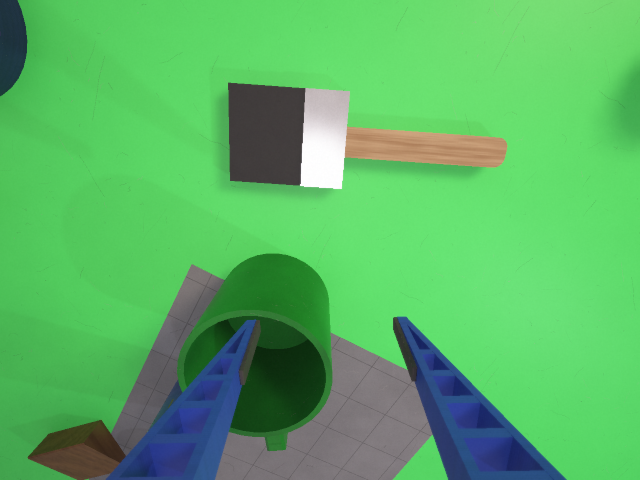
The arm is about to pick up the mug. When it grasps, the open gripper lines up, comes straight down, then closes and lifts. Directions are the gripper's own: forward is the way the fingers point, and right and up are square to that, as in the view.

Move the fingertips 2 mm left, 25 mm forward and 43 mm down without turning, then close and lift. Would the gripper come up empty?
No

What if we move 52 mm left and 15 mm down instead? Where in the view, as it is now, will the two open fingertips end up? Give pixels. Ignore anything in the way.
[151, 355] and [278, 353]

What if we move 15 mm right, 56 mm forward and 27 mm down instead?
[303, 311] and [396, 309]

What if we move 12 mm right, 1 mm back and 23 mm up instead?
[282, 278] and [423, 274]

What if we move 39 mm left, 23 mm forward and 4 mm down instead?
[194, 309] and [307, 306]
